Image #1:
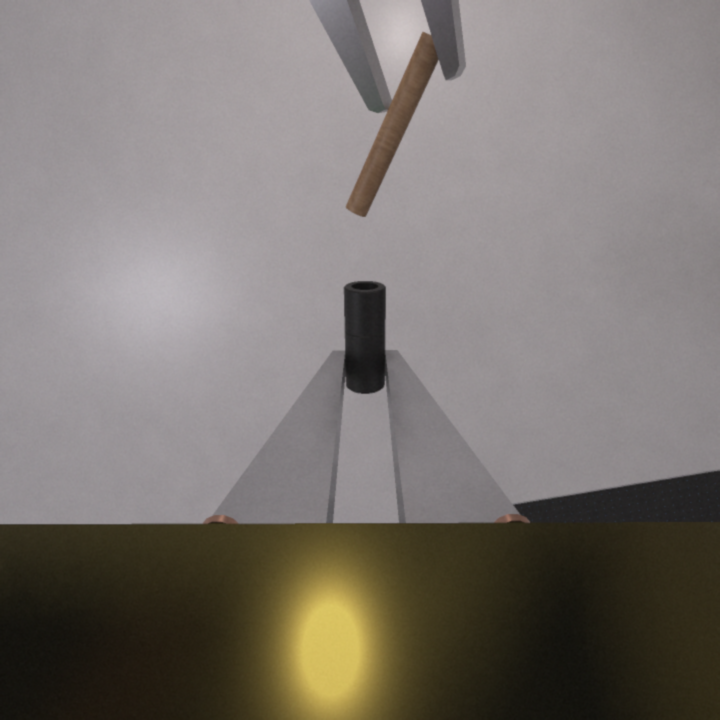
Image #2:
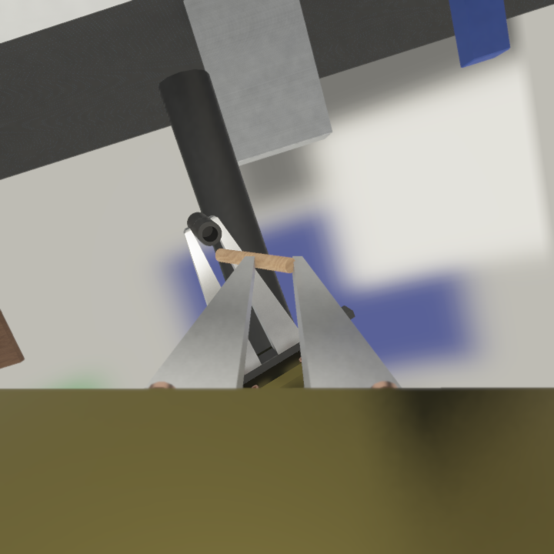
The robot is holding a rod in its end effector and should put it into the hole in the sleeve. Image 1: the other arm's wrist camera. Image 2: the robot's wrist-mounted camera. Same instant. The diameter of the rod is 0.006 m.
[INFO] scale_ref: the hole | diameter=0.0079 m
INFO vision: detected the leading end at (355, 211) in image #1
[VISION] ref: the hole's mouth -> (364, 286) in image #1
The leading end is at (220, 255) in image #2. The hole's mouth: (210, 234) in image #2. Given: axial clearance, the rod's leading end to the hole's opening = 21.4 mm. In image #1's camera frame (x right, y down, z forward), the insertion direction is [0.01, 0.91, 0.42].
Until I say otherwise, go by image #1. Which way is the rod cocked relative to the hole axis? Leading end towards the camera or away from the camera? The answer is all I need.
Away

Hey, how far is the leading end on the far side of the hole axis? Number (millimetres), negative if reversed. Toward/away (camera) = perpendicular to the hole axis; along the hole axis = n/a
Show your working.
Image #1: leading end at (355, 211), hole at (364, 286)
Image #2: leading end at (220, 255), hole at (210, 234)
Let g be the gap along the axis, d the offset away from image #1's camera, and s the offset to the right in image #1
s ≈ -2.3 mm
In image #1 it looks 19.3 mm out along the axis: 0.96 g + 0.27 d = 19.3
In image #2 it looks 9.6 mm out along the axis: 0.29 g - 0.9 d + 0.33 s = 9.6
Solving: g = 21.4 mm, d = -4.6 mm
Final answer: -4.6

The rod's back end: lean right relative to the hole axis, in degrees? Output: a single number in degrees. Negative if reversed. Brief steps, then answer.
Leading end at (355, 211)
30 mm back along its center line: (408, 93)
If it were straight, that would be at (354, 80)
The difference has a component of 54.4 px right
At about 4.23 px/mm, that's 54.4 / 4.23 = 12.9 mm
Its back end leans asin(12.9 / 30) = 25° that way, so its leading end points left
Final answer: 25

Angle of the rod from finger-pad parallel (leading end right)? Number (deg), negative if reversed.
-46
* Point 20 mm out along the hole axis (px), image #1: (364, 214)
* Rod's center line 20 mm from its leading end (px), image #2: (250, 259)
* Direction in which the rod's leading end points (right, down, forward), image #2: [-0.73, -0.14, 0.67]
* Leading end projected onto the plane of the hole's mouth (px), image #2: (210, 244)
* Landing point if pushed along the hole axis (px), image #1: (356, 290)
